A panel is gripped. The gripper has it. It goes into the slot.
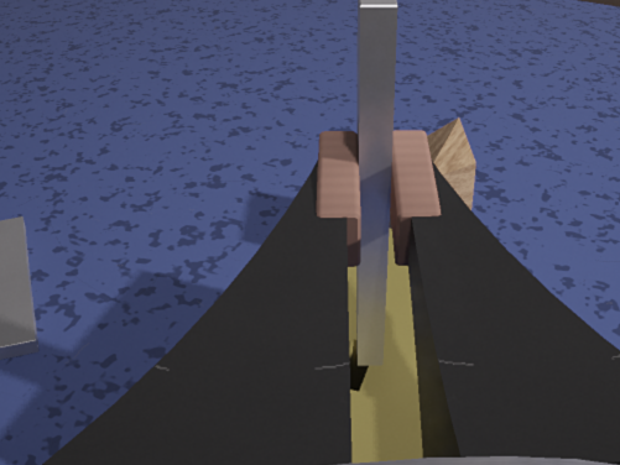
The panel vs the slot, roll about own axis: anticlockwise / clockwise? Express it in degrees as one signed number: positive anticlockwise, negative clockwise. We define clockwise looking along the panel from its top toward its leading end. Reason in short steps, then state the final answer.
Across its leading end, its midline runs from (356, 338) to (381, 337)
Matched to the slot, that would run from (357, 335) to (380, 340)
So it's rolled about 17° anticlockwise
So: 17

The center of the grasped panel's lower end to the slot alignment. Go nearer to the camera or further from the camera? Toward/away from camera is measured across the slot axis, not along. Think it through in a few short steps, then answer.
Leading end at (369, 338), slot at (356, 364)
Gap along the axis ≈ 7.7 mm
Pushed straight in, it lands at (367, 360)
Its miss has a component of 4.9 px further from the camera
Scale that way ≈ 2.74 px/mm
Offset = 4.9 / 2.74 = 1.8 mm
So: Nearer

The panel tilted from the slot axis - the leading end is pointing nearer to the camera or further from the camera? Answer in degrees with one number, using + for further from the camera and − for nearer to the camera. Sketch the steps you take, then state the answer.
Leading end at (369, 338)
50 mm back along its center line: (372, 175)
If it were straight, that would be at (378, 158)
The difference has a component of 15.1 px nearer to the camera
At about 2.33 px/mm, that's 15.1 / 2.33 = 6.5 mm
Its top leans asin(6.5 / 50) = 7° that way, so its leading end points further from the camera
So: 7

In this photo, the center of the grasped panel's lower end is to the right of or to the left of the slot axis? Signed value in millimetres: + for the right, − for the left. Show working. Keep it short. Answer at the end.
Leading end at (369, 338), slot at (356, 364)
Gap along the axis ≈ 7.7 mm
Pushed straight in, it lands at (367, 360)
Its miss has a component of 11.6 px to the right
Scale that way ≈ 3.98 px/mm
Offset = 11.6 / 3.98 = 2.9 mm
So: 2.9

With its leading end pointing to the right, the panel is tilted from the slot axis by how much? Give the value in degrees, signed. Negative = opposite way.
1

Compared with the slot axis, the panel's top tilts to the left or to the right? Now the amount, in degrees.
Left, 1 degree

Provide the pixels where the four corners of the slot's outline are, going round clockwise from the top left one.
(353, 339), (377, 344), (359, 391), (333, 386)

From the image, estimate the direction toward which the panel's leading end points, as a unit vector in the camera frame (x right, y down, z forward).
[-0.01, 0.84, 0.55]
